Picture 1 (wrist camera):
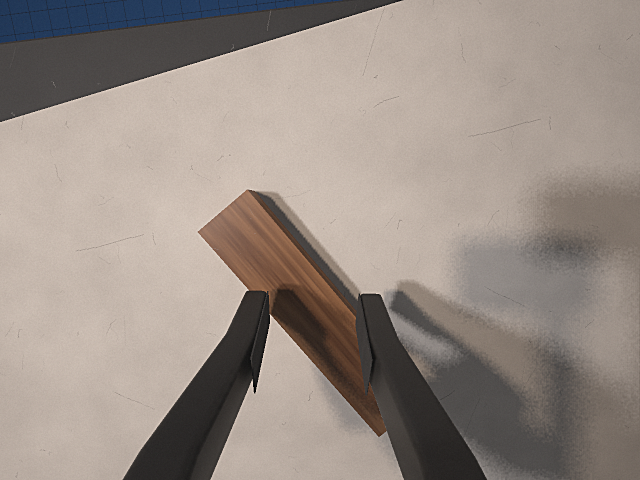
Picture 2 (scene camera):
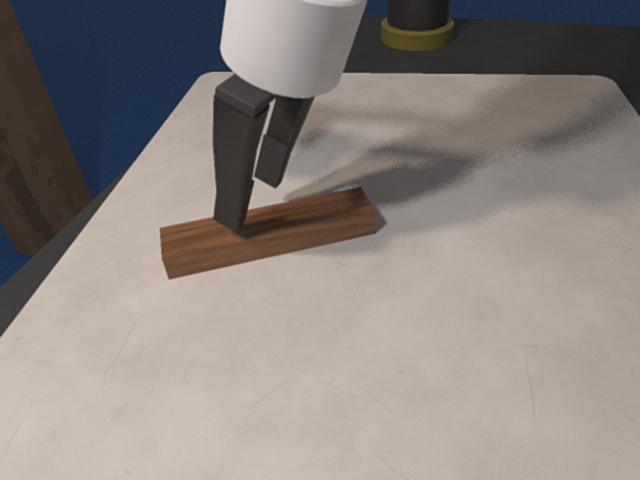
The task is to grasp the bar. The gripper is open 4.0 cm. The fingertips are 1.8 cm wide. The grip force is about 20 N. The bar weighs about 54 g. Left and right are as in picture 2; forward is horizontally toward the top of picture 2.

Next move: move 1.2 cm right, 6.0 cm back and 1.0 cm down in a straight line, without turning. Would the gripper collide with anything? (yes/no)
no
